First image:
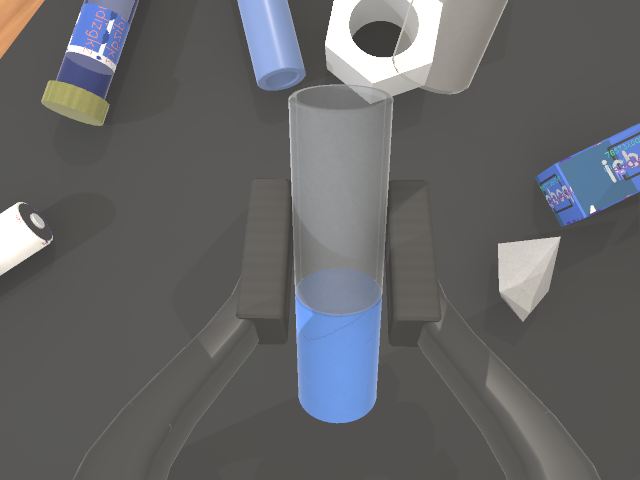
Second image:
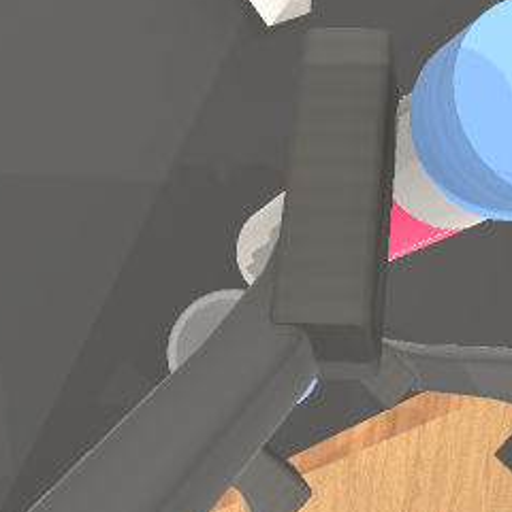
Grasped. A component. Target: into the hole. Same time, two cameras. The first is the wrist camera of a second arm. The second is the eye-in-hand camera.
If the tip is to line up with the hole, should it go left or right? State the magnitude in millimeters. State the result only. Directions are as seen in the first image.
16 mm left
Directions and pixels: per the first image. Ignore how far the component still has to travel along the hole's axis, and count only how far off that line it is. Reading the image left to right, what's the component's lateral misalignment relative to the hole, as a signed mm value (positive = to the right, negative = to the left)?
+16 mm
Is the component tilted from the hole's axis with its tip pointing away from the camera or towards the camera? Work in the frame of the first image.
Away
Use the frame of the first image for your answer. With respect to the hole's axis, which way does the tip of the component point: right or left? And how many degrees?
15° left
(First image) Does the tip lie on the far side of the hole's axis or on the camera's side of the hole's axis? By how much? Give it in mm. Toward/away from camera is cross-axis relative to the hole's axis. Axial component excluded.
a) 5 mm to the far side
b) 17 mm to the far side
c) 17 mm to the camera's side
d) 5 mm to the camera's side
a
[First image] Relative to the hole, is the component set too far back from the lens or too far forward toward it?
Too far back from the lens, 5 mm.
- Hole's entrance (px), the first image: (340, 96)
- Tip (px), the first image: (429, 75)
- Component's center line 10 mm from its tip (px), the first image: (450, 21)
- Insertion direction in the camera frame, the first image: [0.00, 0.88, 0.48]
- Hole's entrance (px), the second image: (230, 350)
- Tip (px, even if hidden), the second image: (283, 253)
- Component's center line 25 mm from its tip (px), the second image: (329, 226)
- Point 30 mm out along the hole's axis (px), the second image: (198, 340)
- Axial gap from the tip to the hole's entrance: 3 mm
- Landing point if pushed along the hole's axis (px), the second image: (285, 255)
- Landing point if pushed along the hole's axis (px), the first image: (427, 91)
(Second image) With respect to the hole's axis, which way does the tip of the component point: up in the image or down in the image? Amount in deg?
2° down
